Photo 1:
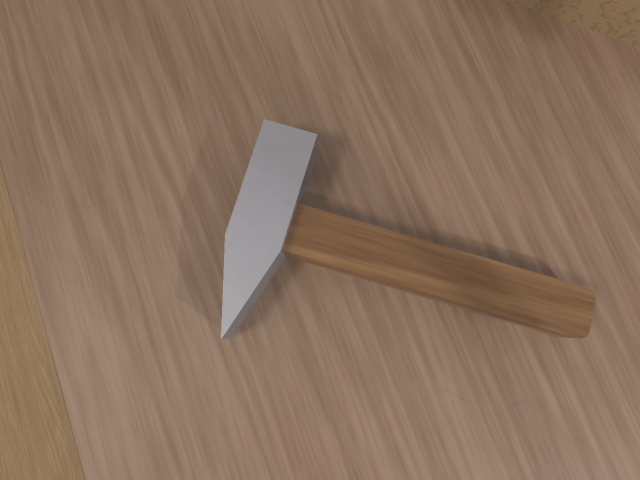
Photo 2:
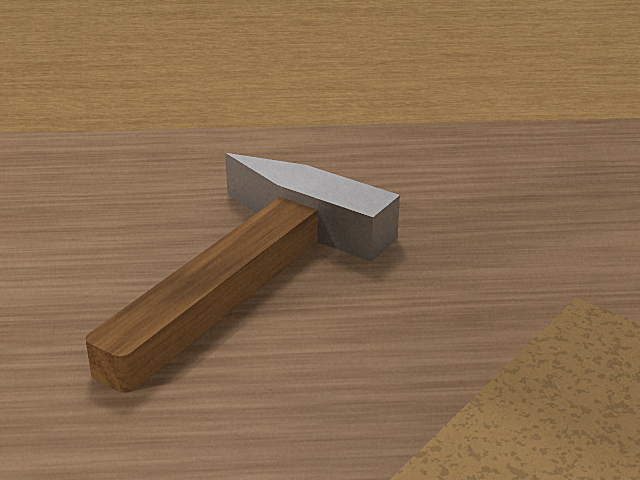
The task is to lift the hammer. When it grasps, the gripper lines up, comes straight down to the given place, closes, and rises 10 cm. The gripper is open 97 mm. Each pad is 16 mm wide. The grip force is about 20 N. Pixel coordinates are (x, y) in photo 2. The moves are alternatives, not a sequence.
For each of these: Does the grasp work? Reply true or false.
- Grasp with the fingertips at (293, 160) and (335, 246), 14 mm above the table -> true
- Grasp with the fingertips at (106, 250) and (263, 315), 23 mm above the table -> false
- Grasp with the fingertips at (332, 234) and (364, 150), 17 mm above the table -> true
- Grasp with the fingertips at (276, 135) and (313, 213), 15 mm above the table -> false
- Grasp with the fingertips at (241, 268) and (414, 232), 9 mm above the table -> false
